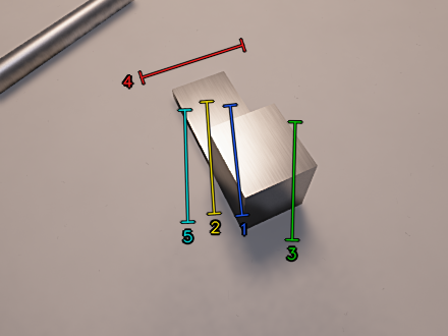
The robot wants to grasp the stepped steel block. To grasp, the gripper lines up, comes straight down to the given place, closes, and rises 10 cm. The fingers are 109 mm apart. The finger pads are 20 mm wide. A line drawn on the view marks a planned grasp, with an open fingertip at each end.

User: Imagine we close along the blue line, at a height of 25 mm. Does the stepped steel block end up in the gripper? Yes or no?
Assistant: No
